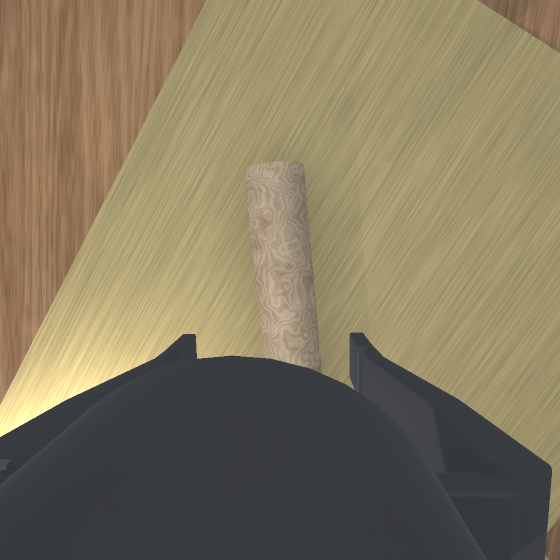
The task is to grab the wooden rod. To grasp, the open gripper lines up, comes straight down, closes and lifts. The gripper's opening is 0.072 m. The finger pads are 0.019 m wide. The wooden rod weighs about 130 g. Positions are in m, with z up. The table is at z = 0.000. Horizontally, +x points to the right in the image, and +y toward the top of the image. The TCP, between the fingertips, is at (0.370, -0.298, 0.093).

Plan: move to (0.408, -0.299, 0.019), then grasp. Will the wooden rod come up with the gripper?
No
